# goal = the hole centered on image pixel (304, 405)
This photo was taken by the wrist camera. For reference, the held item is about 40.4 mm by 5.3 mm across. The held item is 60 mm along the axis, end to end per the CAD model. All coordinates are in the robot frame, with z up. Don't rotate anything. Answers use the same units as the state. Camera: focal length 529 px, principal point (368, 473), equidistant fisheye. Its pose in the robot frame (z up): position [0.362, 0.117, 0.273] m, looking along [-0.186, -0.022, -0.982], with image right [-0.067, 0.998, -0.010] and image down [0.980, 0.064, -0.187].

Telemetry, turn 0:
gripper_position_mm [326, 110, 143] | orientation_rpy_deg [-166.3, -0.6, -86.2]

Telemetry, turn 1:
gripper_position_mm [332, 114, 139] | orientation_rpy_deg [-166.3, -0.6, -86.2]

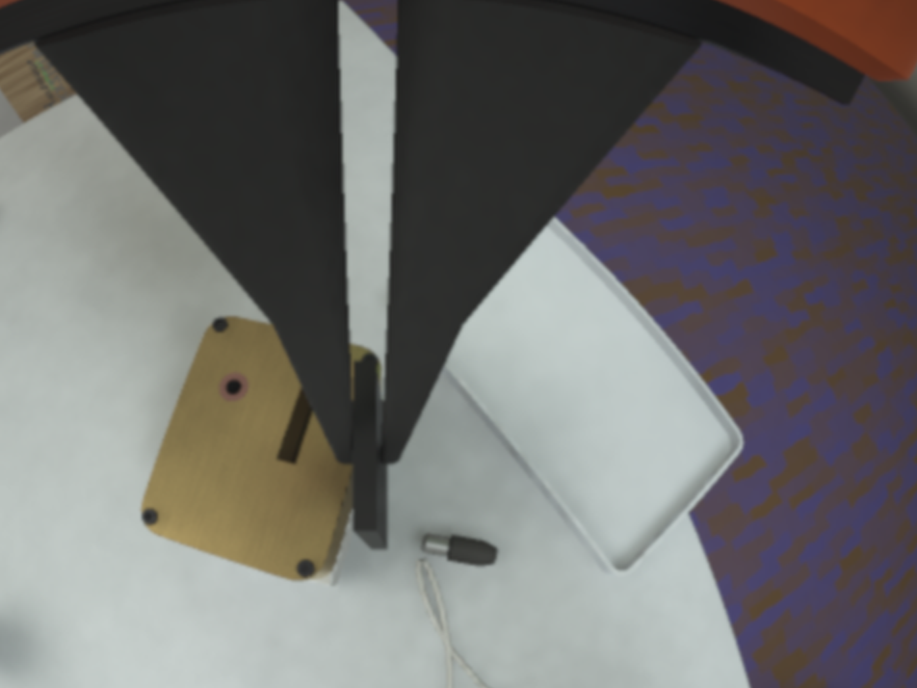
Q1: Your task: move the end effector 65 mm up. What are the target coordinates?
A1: [332, 114, 204]

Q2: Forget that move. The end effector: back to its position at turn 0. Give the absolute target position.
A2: [326, 110, 143]

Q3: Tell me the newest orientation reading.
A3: [-166.3, -0.6, -86.2]
